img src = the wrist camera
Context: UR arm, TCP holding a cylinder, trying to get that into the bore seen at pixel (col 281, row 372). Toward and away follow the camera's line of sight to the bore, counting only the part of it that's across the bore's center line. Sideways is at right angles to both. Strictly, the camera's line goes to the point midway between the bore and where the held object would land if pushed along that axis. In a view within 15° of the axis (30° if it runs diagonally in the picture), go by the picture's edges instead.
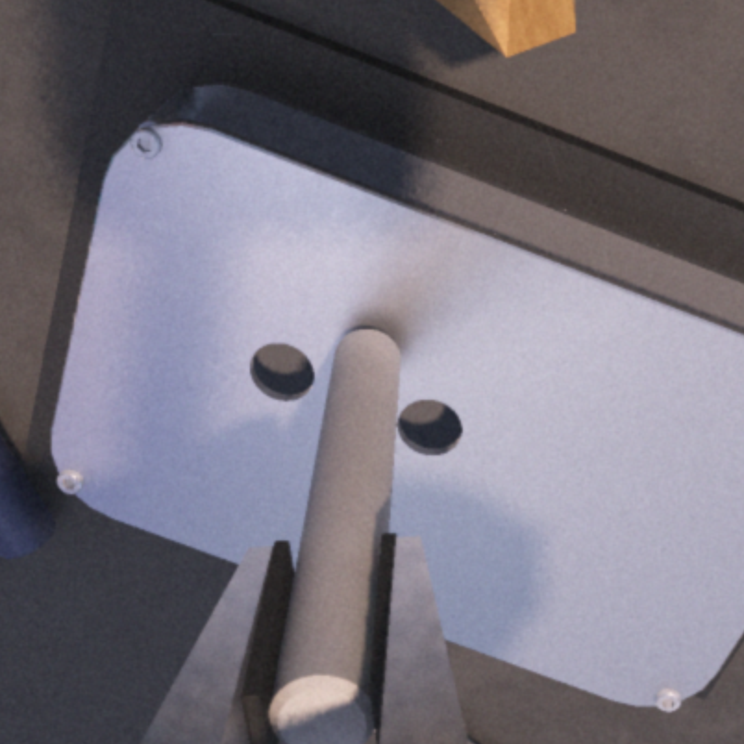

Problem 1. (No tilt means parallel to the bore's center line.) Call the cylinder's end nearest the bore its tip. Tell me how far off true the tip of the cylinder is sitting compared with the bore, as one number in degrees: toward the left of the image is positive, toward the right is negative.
6.0°
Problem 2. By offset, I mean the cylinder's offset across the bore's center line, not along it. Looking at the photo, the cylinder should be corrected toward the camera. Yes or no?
No
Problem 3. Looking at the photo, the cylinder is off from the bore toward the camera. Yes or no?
Yes
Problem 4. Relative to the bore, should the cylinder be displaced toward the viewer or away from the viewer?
Away from the viewer
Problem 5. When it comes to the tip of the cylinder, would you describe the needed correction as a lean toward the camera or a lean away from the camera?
Toward
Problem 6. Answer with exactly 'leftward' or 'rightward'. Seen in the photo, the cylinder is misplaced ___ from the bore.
rightward
